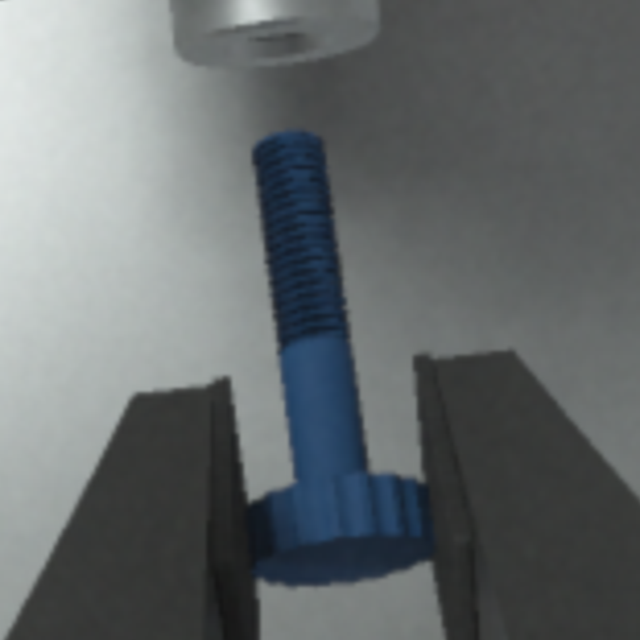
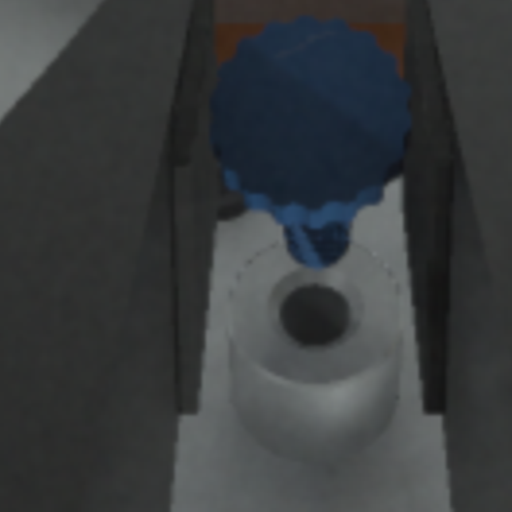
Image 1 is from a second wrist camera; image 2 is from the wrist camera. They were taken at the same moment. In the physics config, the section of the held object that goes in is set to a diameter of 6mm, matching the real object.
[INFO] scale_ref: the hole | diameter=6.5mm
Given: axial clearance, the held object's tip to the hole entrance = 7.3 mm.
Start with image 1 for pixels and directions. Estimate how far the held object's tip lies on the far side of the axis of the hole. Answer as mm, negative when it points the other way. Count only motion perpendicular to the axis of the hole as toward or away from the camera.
2.7
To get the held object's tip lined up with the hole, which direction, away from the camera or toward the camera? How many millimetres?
toward, 2.7 mm
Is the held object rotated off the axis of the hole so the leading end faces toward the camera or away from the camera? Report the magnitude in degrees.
away, 19°
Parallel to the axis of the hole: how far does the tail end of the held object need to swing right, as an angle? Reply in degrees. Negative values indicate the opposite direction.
-1
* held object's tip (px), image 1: (287, 147)
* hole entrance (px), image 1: (278, 46)
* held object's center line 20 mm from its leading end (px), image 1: (319, 383)
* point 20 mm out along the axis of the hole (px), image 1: (307, 306)
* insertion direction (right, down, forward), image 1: [-0.11, -0.99, -0.12]
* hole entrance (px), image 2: (315, 307)
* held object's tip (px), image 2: (318, 237)
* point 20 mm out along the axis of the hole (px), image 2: (316, 176)
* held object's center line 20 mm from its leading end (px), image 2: (313, 170)
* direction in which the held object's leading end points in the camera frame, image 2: [0.02, 0.38, 0.92]
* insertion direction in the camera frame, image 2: [0.00, 0.67, 0.75]
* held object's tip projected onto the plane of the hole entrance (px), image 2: (317, 282)
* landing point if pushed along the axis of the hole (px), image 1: (276, 53)
